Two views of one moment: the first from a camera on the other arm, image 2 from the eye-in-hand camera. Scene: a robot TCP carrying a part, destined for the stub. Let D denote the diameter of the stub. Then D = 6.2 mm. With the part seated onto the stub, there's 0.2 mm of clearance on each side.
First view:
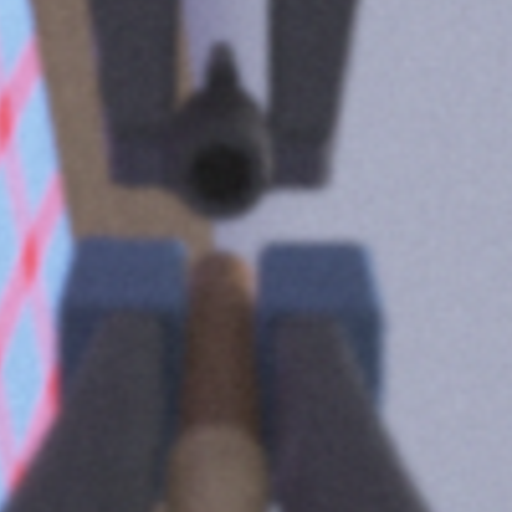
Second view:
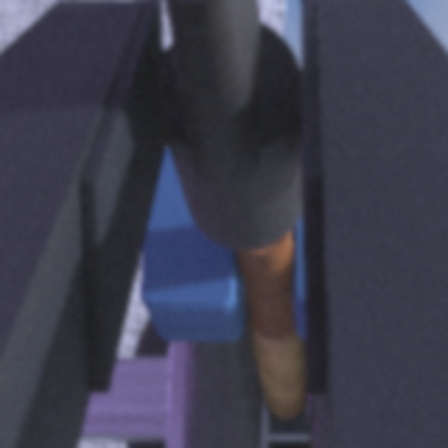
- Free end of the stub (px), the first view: (221, 281)
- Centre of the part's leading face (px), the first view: (221, 174)
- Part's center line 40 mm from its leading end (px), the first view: (220, 98)
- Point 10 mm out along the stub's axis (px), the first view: (221, 250)
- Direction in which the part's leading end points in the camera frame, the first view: [0.00, 0.17, -0.98]
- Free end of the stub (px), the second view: (261, 223)
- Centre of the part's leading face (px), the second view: (246, 187)
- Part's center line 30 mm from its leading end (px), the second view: (221, 49)
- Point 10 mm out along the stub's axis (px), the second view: (256, 195)
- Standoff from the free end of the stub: 25.5 mm
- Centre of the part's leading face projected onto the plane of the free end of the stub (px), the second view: (258, 260)
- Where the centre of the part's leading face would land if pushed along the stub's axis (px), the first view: (219, 243)

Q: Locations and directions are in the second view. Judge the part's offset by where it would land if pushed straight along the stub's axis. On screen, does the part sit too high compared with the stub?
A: No

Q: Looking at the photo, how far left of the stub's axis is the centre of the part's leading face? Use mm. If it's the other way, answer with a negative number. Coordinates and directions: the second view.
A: +0.3

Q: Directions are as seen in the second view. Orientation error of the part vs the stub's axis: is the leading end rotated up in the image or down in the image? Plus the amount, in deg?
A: Down, 1 deg

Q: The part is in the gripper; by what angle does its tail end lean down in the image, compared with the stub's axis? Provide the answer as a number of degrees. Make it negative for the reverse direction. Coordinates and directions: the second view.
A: -1

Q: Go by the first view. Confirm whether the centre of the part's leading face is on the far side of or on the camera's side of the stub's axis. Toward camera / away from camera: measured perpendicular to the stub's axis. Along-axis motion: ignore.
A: Camera's side

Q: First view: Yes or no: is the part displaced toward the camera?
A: Yes
